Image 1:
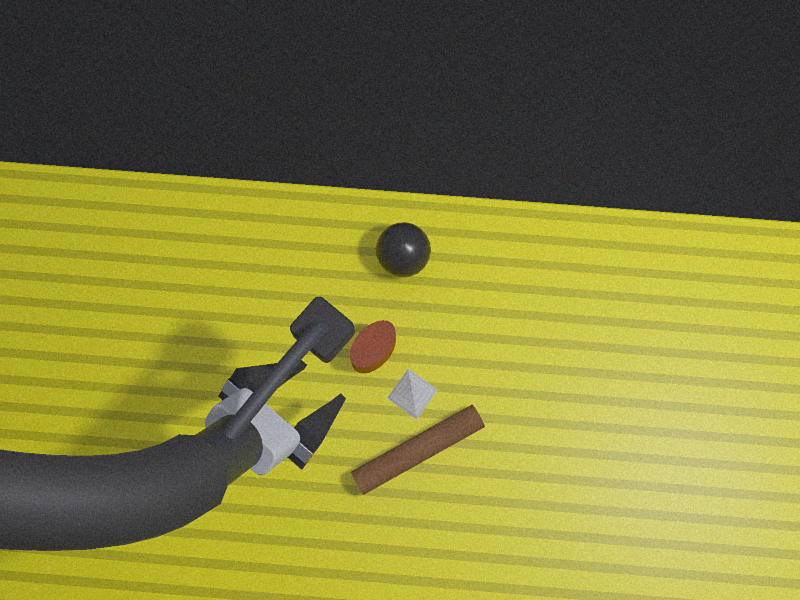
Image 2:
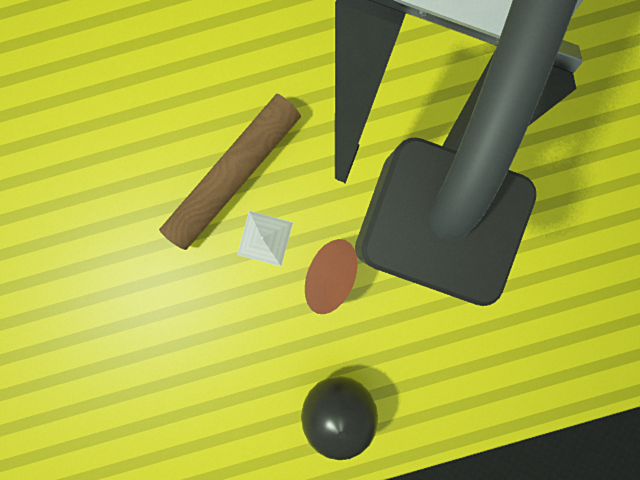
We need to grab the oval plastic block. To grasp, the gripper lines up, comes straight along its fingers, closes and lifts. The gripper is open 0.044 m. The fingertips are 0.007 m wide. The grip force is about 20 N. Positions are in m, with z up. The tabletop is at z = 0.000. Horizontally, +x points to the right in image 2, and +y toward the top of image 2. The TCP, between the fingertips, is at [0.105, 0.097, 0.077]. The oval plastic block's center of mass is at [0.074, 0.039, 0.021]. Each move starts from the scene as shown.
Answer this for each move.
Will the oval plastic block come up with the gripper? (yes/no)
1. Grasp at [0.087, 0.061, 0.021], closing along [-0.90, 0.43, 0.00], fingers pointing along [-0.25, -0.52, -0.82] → no
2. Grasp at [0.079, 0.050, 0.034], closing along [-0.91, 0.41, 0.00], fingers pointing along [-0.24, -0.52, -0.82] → yes
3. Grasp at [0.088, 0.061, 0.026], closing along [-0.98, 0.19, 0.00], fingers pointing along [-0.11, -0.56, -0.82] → no
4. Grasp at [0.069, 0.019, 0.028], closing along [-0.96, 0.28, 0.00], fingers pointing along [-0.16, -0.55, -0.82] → yes
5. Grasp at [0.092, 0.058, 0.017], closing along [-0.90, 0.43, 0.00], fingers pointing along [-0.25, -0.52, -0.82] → no
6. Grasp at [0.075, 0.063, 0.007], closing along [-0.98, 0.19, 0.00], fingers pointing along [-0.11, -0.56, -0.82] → no
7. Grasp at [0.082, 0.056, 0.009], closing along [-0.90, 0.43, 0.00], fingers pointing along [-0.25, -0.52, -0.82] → yes
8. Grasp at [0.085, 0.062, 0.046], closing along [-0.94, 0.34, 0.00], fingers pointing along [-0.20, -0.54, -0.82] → no
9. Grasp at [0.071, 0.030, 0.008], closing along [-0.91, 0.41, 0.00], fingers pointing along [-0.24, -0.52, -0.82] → yes
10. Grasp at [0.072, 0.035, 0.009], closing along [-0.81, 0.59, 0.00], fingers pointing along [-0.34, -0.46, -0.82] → yes
